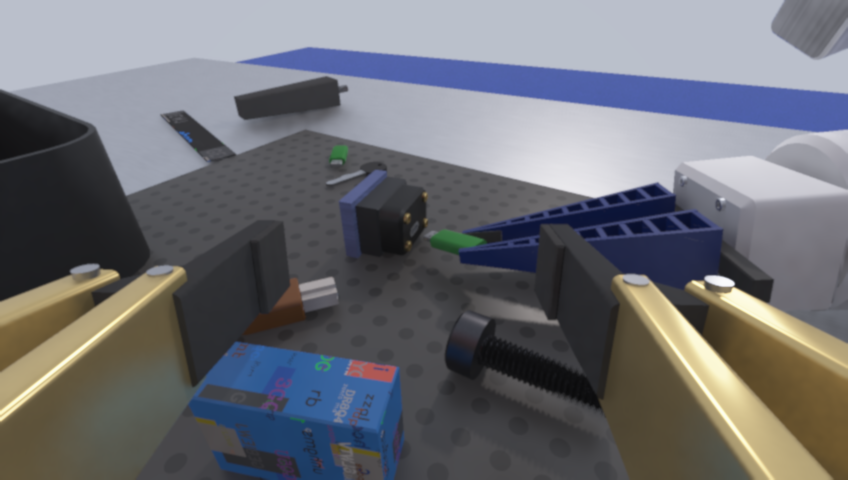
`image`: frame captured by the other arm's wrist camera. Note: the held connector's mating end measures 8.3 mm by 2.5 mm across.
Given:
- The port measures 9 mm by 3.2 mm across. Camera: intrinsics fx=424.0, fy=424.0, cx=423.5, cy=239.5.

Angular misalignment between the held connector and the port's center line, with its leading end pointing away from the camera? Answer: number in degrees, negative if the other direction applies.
26
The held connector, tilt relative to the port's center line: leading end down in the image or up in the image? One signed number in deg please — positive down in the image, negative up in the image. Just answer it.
-4
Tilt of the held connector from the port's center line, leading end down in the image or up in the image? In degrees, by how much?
Up, 4°
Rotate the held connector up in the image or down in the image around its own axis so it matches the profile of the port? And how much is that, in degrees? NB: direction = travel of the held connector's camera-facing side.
Can't tell exactly from this view: probably between 18° up and 11° down. A closer look or another angle would help.
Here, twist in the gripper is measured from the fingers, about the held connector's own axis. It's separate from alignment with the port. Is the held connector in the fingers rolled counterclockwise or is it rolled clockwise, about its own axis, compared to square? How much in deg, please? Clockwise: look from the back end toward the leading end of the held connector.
Can't tell exactly from this view: somewhere between 1° clockwise and 29° counterclockwise. A closer look or another angle would help.
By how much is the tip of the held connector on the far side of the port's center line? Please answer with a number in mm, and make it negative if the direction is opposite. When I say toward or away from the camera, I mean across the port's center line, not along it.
-1.3
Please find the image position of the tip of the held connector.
(428, 235)
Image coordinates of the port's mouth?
(414, 228)
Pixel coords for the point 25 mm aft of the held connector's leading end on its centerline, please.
(465, 246)
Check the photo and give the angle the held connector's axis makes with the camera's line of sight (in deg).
47°
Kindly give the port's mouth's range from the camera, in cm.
22.0 cm
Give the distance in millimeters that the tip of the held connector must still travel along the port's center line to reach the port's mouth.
8.5 mm
